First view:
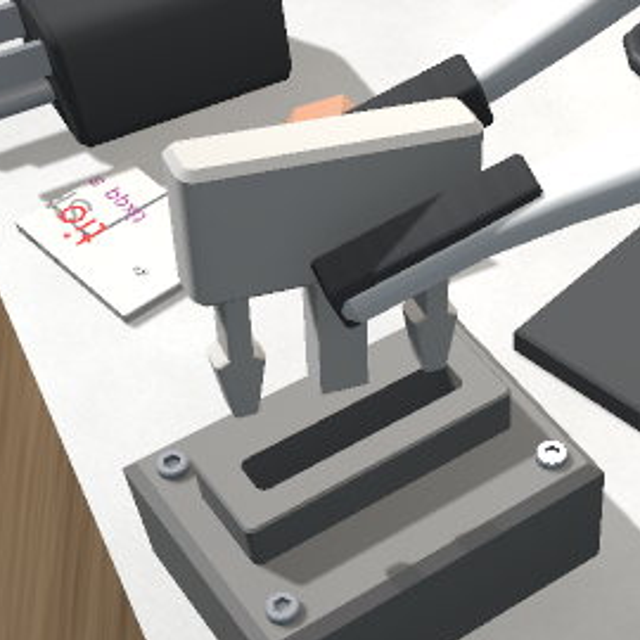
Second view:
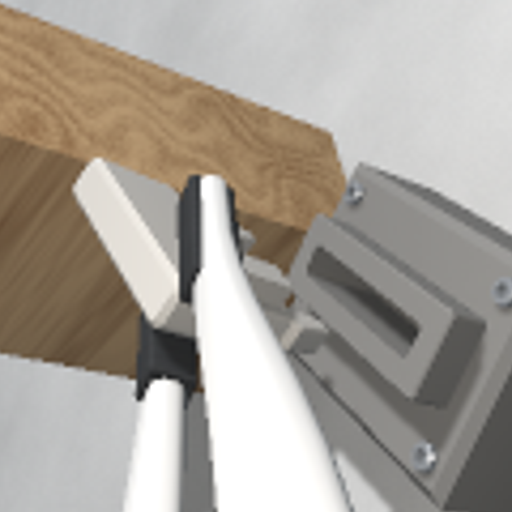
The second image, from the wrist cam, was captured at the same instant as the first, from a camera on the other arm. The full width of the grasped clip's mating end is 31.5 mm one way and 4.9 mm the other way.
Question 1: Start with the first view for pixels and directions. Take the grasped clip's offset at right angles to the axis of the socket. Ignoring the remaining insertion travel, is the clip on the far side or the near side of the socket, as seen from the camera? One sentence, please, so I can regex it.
It is on the near side.

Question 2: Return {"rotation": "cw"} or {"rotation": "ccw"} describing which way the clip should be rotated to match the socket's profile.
{"rotation": "ccw"}

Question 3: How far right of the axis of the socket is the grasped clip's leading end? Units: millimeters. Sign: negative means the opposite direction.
-1.3

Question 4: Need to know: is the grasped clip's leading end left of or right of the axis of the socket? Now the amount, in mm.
Left, 1.3 mm

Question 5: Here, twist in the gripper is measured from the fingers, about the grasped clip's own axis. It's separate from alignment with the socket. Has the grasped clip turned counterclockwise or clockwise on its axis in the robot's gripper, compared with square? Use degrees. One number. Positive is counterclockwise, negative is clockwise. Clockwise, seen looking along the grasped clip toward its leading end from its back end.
0

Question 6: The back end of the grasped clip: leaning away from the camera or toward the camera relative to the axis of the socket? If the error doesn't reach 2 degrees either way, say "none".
Away

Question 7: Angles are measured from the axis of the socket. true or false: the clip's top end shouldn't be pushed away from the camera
true

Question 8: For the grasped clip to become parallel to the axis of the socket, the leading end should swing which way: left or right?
Right

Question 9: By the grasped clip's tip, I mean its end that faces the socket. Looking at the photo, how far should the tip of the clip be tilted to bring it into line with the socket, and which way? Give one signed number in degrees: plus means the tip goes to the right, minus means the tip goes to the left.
5°

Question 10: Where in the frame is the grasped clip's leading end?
(337, 380)

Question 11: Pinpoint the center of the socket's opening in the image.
(354, 422)

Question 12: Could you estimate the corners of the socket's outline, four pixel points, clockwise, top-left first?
(236, 463), (441, 357), (466, 384), (261, 493)

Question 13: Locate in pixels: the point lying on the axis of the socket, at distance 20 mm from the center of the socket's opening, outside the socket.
(338, 320)

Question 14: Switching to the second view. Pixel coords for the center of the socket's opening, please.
(357, 296)

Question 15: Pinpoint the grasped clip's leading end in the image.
(278, 289)

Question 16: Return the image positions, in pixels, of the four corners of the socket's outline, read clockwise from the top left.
(317, 243), (422, 325), (405, 360), (304, 272)

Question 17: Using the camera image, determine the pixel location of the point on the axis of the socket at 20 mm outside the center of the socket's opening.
(265, 270)

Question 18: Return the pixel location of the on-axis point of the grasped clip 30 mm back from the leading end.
(144, 242)

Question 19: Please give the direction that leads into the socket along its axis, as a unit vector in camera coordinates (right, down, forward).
[0.83, 0.30, 0.48]

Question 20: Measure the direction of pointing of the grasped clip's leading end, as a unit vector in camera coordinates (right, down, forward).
[0.72, 0.33, 0.61]

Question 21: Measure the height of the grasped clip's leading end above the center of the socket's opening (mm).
13.8 mm

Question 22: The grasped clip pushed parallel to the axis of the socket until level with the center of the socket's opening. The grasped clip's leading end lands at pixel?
(340, 306)

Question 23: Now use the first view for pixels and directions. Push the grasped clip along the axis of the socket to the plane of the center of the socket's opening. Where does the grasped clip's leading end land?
(348, 448)

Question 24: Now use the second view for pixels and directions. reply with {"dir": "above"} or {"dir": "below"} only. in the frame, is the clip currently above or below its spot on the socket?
{"dir": "below"}

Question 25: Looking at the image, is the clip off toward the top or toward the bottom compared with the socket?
It's off toward the bottom of the image.

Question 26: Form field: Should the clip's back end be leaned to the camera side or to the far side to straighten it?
The back end should be leaned 10° to the far side.

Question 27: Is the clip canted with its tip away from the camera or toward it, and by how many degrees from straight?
Tip away from the camera, 10°

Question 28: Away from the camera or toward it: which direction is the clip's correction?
Toward the camera.

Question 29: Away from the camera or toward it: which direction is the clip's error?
Away from the camera.
